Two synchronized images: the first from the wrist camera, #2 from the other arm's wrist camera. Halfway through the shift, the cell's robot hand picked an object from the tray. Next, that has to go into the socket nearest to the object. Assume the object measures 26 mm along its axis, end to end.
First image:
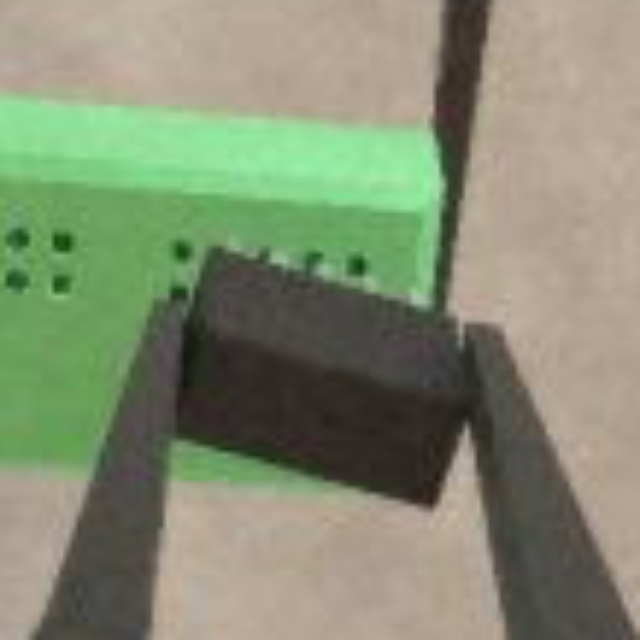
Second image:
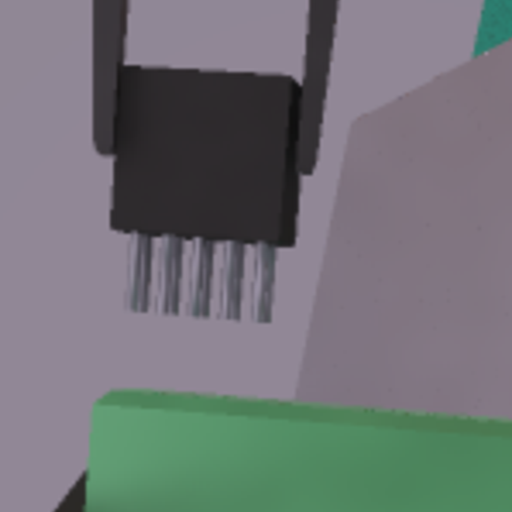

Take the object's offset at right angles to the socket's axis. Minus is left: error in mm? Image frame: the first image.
3.7 mm
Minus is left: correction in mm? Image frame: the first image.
-3.7 mm
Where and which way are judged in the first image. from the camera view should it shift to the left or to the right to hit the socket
to the left
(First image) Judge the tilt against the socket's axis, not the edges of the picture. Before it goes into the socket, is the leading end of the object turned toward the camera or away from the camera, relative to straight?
away
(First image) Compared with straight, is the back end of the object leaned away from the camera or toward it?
Toward the camera
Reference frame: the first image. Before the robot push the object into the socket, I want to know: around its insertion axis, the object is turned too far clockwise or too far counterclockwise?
Too far clockwise
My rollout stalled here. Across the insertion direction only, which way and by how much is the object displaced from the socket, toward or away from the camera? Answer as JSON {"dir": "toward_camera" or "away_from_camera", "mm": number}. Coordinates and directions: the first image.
{"dir": "toward_camera", "mm": 2.5}
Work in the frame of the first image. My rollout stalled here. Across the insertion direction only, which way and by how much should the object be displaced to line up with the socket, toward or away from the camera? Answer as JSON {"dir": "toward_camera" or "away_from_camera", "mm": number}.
{"dir": "away_from_camera", "mm": 2.5}
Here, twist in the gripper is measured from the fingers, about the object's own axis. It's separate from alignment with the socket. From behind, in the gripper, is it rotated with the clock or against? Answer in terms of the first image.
with
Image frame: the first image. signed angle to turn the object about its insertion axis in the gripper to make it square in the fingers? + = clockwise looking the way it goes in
-12°
